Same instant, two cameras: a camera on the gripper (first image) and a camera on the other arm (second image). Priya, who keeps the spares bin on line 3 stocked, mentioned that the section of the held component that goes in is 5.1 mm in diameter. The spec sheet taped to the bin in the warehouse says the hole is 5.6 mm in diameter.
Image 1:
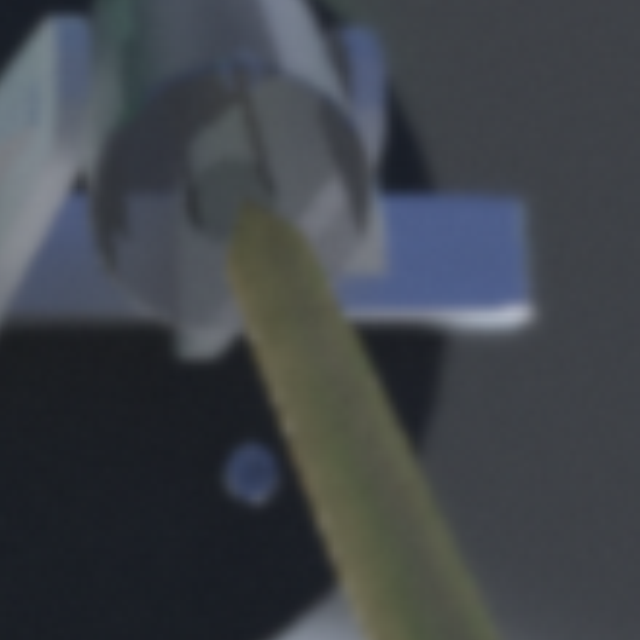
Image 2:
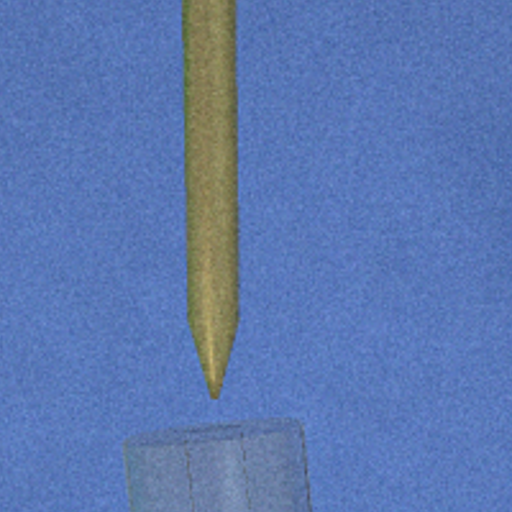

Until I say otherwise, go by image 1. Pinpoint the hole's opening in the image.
(231, 201)
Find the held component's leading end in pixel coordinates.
(245, 204)
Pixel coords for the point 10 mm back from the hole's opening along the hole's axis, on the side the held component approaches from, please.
(246, 269)
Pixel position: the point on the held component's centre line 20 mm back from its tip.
(316, 370)
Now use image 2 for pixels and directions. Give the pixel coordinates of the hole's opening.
(212, 429)
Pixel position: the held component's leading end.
(214, 398)
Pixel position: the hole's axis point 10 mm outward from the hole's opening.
(201, 325)
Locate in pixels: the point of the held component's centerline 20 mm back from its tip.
(211, 189)
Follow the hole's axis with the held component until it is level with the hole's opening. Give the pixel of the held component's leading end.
(217, 427)
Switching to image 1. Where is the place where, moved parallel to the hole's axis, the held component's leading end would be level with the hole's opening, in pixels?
(241, 186)
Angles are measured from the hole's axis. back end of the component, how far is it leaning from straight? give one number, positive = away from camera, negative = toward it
+3°
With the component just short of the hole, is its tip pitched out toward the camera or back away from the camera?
Out toward the camera
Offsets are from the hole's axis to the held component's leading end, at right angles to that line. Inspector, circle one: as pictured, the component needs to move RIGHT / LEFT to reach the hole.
Left
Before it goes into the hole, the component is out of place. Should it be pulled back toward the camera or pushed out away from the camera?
Pushed out
